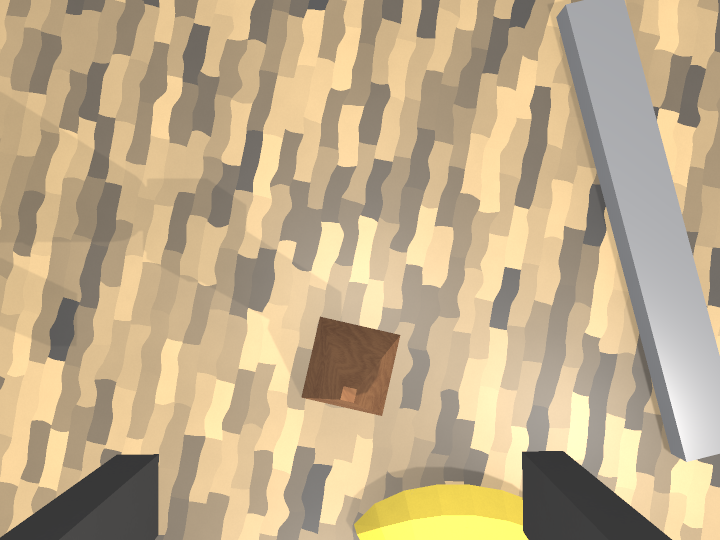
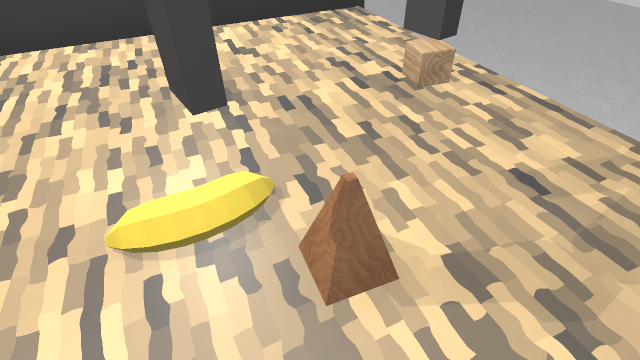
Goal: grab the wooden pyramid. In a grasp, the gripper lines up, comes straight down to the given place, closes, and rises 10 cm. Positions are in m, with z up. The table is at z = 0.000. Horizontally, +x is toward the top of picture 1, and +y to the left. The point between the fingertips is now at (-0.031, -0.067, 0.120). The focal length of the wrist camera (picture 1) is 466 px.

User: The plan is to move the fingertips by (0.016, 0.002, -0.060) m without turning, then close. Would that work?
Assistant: Yes.

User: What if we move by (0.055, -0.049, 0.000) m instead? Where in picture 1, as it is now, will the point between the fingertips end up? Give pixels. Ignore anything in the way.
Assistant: (500, 309)

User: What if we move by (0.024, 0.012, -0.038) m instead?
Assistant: (314, 385)

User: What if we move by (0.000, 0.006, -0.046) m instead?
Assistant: (331, 440)
